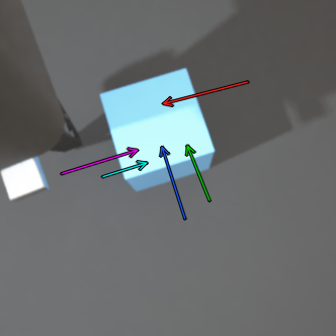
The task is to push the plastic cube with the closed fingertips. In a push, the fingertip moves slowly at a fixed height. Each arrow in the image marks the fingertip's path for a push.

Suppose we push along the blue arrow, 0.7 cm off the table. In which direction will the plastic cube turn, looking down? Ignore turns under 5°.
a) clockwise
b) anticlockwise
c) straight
c
